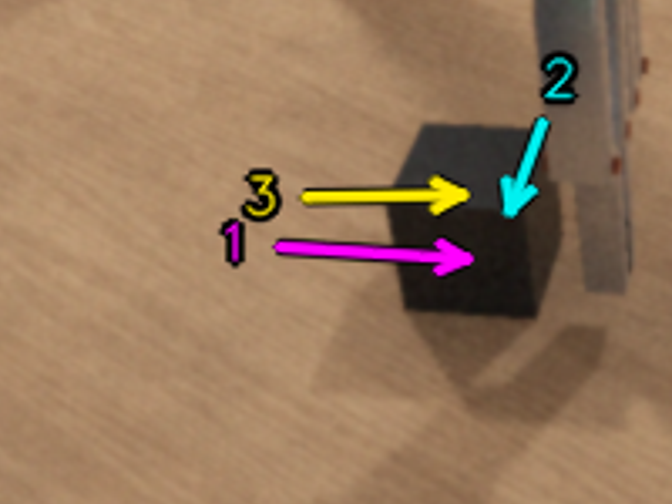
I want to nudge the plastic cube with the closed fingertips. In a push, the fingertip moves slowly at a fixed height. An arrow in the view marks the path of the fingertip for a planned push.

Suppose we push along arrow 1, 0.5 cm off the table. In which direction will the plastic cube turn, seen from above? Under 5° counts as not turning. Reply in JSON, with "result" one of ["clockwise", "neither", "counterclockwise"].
{"result": "neither"}
